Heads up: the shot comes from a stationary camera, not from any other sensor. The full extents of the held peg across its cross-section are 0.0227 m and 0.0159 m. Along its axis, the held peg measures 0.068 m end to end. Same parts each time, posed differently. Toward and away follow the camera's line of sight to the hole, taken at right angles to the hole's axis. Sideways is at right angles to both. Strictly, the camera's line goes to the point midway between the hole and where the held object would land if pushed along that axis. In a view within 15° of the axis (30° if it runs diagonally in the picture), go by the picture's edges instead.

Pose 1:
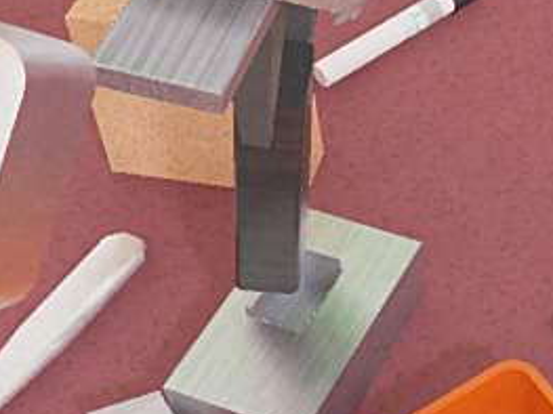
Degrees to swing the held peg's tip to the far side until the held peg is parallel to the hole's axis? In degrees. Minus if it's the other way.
-4.2
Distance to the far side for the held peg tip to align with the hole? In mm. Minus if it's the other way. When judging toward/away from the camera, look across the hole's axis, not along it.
-5.1
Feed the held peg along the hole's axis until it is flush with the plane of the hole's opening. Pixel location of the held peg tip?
[276, 277]

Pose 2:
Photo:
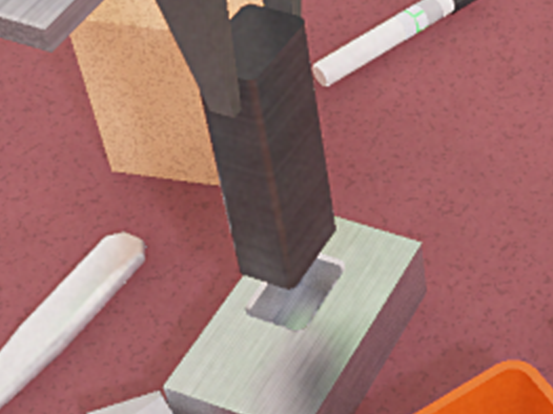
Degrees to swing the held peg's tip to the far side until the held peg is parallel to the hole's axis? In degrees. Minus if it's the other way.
0.8
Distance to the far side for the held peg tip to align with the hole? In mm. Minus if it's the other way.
8.5
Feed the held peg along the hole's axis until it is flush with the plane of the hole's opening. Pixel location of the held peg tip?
[301, 312]

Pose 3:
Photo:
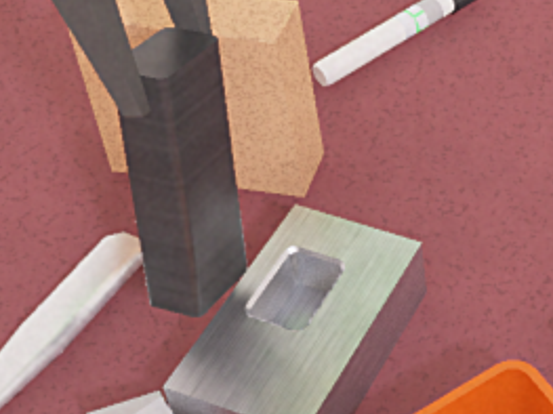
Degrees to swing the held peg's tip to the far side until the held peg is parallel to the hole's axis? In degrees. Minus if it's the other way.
12.8
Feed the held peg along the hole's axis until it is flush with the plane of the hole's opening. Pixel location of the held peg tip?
[204, 304]

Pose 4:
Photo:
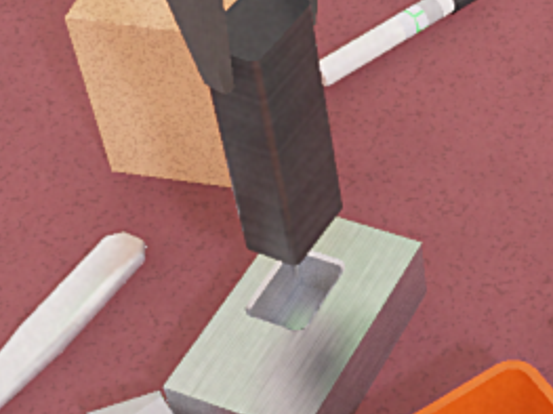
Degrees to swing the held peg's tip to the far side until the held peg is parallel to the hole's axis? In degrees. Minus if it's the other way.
-0.5
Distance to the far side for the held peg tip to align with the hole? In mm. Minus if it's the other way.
2.4
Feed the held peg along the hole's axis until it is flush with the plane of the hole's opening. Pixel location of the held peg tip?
[308, 291]
